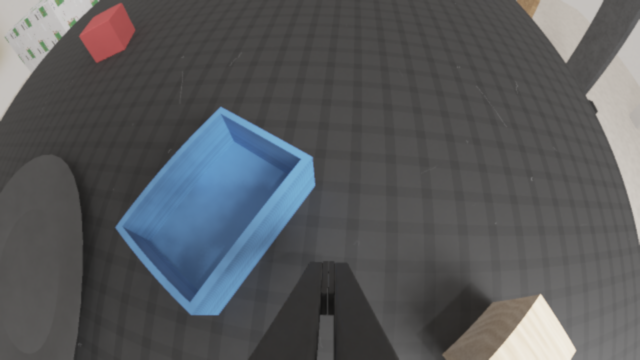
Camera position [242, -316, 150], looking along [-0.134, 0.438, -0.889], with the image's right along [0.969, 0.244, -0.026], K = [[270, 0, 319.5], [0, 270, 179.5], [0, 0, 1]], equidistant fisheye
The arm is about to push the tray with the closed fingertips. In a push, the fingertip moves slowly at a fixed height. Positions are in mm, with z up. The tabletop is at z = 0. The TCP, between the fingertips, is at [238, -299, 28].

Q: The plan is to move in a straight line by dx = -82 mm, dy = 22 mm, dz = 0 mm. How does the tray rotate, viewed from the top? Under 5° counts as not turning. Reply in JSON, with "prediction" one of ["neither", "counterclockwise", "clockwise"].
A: {"prediction": "neither"}

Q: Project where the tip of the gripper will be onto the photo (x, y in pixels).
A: [192, 188]
